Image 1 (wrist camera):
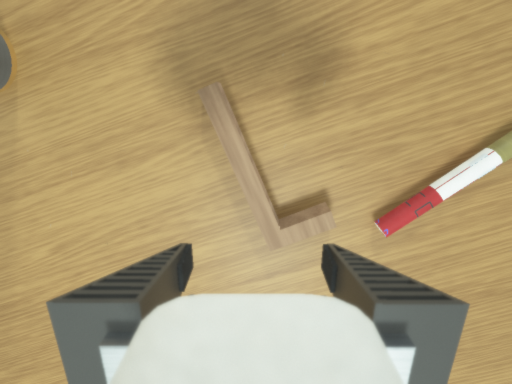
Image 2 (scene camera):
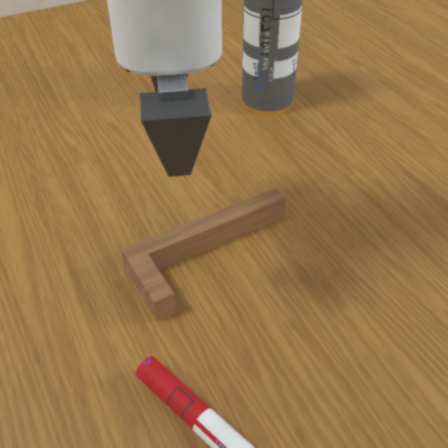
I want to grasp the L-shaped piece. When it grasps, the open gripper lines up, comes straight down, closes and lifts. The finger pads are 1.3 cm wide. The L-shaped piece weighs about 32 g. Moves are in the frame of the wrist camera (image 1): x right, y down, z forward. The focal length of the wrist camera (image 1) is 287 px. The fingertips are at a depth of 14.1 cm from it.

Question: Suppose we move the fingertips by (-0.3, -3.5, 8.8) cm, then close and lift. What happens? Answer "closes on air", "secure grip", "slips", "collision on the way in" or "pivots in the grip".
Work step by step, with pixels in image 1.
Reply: Open fingertips: (212, 187) and (292, 187)
Their height above the table: 0.9 cm
Way in: clear.
The fingers overlap it by 1.1 cm from their tips.
Width at the pads: 2.0 cm
Once gripped, the pads press on it head-on.
Weight: about 32 g
Center of mass: (261, 184), 0.6 cm horizontally from the middle of where it's gripped
The pads can hold that.
Answer: secure grip

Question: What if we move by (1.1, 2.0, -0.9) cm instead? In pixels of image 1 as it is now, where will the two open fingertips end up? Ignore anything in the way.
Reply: (212, 304) and (350, 304)

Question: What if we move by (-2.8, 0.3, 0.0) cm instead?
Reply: (136, 261) and (265, 262)

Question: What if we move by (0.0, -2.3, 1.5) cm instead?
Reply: (199, 206) and (315, 207)

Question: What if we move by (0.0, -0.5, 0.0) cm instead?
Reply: (192, 245) and (321, 245)
